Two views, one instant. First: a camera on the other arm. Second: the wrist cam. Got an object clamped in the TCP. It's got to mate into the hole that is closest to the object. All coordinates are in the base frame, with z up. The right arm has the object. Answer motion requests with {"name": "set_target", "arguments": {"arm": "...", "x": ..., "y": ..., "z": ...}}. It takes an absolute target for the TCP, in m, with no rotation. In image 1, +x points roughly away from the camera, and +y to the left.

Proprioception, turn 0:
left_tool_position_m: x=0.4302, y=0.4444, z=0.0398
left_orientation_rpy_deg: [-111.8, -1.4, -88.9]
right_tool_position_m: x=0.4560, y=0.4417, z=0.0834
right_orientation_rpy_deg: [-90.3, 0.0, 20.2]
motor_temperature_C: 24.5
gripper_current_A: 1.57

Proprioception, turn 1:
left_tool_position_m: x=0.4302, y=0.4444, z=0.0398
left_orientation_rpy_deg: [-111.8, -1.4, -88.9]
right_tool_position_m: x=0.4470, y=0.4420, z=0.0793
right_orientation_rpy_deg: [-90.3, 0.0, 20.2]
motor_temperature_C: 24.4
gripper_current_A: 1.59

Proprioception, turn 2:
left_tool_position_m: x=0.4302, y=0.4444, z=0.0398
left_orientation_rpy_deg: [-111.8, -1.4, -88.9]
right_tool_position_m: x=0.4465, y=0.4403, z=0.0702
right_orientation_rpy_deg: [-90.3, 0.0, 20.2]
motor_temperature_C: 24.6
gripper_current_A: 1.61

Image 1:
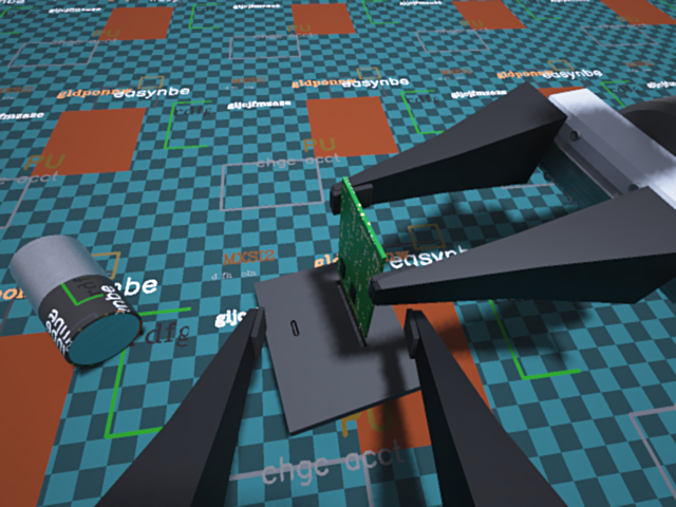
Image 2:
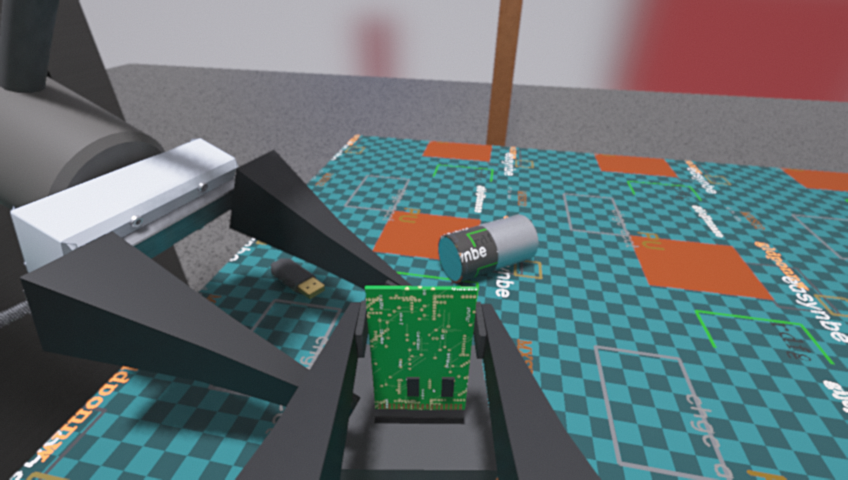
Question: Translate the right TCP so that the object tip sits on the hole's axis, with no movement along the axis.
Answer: {"name": "set_target", "arguments": {"arm": "right", "x": 0.4464, "y": 0.4400, "z": 0.0702}}
